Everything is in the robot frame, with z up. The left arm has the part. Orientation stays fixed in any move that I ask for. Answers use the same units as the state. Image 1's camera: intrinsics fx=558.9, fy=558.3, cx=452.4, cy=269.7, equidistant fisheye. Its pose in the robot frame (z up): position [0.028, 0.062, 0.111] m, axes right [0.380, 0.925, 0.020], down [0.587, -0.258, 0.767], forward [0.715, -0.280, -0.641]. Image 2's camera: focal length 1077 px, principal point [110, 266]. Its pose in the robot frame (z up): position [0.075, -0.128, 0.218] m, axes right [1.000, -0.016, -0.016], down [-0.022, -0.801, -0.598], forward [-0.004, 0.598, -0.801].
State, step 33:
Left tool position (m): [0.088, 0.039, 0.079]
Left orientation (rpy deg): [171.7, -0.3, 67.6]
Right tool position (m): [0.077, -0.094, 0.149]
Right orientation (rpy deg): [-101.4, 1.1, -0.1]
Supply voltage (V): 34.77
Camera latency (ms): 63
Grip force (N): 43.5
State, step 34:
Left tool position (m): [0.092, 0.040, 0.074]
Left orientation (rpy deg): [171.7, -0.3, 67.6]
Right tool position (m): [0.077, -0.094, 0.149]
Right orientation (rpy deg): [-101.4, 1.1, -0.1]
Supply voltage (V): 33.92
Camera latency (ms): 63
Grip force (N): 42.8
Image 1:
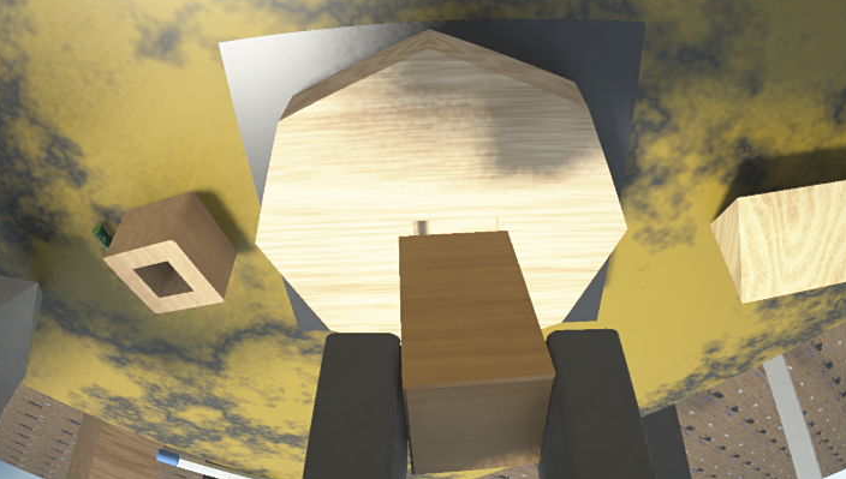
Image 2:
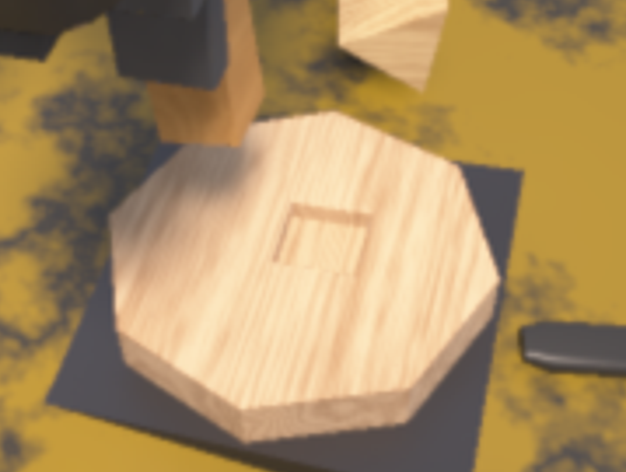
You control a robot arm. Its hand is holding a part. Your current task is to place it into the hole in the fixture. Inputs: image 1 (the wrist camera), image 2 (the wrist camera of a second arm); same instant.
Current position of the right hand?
[0.077, -0.094, 0.149]

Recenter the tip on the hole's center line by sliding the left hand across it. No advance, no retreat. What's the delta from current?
[0.022, -0.007, 0.003]

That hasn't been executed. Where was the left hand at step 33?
[0.088, 0.039, 0.079]
